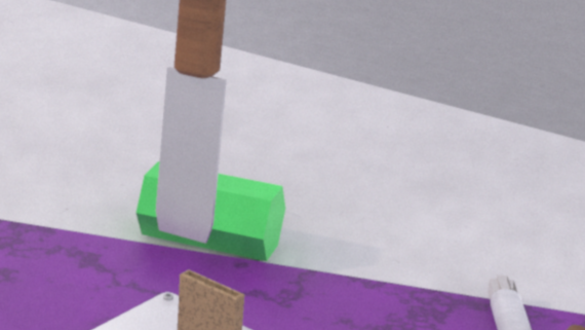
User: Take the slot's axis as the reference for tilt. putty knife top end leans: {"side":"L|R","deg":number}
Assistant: {"side":"R","deg":1.6}
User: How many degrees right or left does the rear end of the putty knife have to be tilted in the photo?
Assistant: 1.6° left.
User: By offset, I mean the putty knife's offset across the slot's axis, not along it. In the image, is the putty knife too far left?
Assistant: Yes
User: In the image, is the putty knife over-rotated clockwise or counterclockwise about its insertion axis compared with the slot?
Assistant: counterclockwise
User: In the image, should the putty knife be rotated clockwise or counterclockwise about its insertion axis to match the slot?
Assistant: clockwise
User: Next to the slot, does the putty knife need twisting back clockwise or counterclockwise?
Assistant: clockwise
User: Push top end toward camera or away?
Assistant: toward
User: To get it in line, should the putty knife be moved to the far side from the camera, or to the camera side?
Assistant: To the camera side, 8 mm.
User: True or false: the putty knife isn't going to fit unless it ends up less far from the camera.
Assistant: True
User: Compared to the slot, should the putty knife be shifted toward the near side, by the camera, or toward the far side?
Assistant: Toward the near side, 8 mm.
